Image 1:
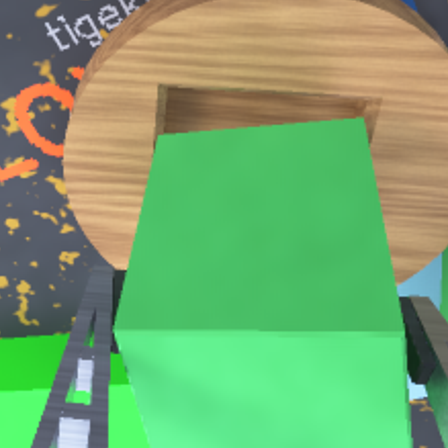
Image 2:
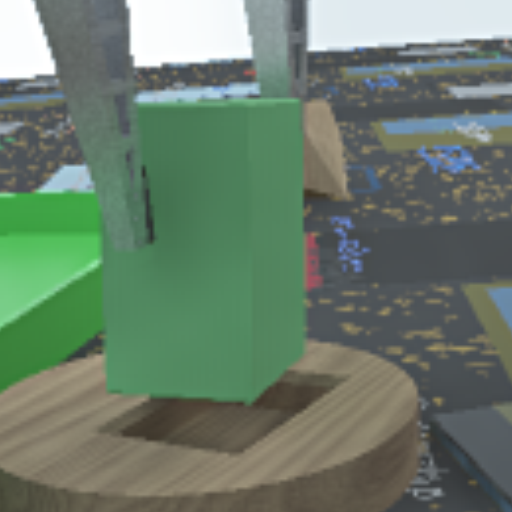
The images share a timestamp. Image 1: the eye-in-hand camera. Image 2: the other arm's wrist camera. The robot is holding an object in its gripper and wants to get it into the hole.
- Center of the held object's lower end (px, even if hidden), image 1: (265, 181)
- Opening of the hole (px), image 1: (257, 155)
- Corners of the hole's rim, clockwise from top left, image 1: (167, 91), (370, 105), (342, 215), (158, 199)
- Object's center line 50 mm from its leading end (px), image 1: (263, 384)
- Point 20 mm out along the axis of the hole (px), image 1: (267, 218)
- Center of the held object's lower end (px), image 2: (211, 374)
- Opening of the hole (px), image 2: (225, 403)
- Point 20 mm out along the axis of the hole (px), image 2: (217, 306)
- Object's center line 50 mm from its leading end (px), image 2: (205, 117)
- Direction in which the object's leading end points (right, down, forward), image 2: [0.04, 0.99, 0.12]
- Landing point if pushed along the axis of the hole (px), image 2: (213, 404)
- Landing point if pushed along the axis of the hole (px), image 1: (262, 163)
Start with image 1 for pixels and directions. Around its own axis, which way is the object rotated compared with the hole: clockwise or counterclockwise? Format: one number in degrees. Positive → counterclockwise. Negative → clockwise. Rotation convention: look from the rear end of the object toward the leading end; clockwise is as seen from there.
+15
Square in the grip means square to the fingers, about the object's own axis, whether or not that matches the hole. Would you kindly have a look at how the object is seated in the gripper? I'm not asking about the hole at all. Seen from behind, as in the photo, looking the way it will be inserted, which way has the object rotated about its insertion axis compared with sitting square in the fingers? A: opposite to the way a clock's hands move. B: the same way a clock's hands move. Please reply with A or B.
A
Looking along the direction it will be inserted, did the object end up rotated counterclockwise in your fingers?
Yes
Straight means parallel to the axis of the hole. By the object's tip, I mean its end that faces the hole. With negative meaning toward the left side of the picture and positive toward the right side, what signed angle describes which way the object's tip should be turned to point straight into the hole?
-6°
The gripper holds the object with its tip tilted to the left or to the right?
The tip is tilted to the right.
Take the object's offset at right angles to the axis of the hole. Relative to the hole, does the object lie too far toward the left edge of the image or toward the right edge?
It lies too far toward the right edge.
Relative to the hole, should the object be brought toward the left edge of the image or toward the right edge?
It should be brought toward the left edge.
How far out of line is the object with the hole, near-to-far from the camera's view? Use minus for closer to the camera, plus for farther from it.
+2.2 mm
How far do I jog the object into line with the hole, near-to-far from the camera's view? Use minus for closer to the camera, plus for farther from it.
-2.2 mm
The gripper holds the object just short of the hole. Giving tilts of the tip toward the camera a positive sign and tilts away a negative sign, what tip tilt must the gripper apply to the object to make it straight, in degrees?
+2°
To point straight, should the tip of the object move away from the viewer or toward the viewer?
toward
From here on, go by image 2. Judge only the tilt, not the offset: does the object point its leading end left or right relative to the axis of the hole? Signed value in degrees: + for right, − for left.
-4
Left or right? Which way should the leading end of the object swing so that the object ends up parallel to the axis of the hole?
Right
